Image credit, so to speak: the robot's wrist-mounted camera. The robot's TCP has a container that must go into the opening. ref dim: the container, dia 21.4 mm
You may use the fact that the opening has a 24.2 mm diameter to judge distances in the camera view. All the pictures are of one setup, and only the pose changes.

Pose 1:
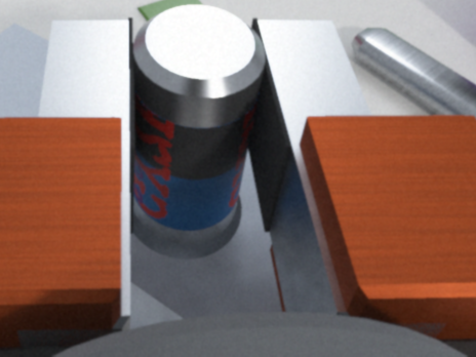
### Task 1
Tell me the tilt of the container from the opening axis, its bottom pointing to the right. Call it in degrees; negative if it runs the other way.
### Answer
0
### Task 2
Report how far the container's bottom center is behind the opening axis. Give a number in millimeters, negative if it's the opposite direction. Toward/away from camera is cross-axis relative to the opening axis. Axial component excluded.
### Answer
0
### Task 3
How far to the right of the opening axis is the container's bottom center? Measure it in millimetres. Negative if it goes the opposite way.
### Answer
0
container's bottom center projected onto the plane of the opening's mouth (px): (182, 200)

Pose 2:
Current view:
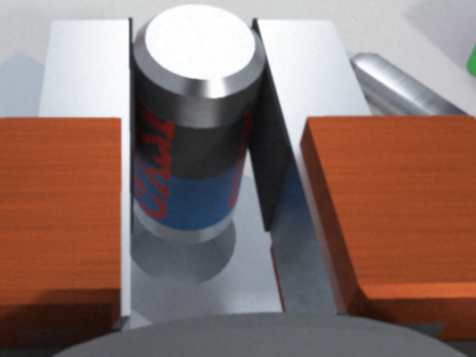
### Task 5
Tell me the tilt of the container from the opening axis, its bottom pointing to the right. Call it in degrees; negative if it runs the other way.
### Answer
0
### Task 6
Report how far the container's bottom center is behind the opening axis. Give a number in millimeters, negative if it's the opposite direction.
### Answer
0
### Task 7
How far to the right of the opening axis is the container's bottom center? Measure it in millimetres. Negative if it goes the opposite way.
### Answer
0
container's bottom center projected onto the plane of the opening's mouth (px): (179, 230)

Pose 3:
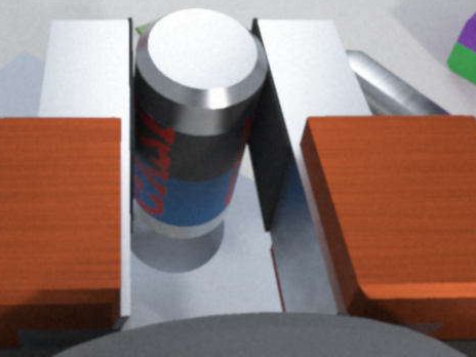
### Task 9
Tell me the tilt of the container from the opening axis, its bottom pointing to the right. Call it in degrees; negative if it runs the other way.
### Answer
-2
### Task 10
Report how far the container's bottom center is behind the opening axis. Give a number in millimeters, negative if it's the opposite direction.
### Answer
-5
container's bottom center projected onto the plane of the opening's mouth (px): (172, 242)

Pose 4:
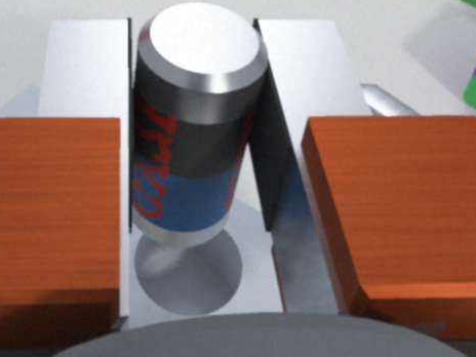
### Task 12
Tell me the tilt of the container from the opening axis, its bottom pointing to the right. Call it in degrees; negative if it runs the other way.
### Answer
-3
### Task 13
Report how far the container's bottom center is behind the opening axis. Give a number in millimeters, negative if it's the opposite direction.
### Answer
-1
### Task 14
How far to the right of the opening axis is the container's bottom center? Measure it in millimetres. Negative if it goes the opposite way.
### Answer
-4
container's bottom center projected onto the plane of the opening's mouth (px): (170, 262)
